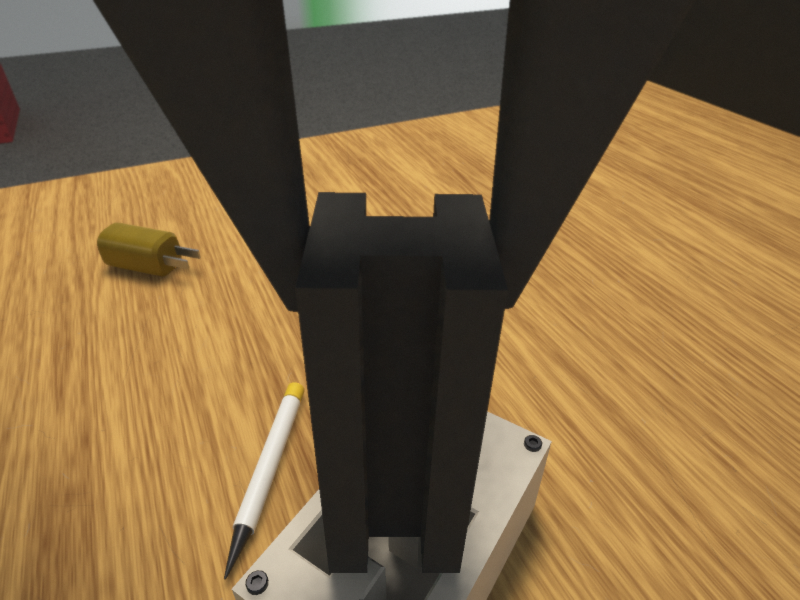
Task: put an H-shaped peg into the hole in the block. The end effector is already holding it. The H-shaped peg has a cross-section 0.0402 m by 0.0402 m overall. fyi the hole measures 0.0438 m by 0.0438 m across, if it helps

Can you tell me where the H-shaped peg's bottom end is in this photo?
[394, 513]
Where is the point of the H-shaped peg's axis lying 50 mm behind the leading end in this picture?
[397, 413]
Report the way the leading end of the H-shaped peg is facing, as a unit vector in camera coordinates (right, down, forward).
[-0.02, 0.79, 0.61]
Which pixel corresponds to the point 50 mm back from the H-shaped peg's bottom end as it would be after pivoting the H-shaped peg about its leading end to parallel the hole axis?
[393, 414]
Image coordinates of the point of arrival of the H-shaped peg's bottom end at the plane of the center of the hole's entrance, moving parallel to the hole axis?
[394, 517]
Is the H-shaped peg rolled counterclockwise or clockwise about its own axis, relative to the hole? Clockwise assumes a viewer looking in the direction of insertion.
Counterclockwise
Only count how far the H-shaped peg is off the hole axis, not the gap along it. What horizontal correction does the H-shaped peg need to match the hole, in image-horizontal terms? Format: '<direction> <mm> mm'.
left 3 mm
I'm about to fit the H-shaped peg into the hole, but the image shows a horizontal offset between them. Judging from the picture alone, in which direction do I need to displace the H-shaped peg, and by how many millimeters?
Left, 3 mm.
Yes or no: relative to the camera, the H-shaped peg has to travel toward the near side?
Yes
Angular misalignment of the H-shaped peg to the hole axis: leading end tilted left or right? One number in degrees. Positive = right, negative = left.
-1.2
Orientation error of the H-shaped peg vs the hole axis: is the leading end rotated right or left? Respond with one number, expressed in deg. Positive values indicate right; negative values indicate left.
-1.2
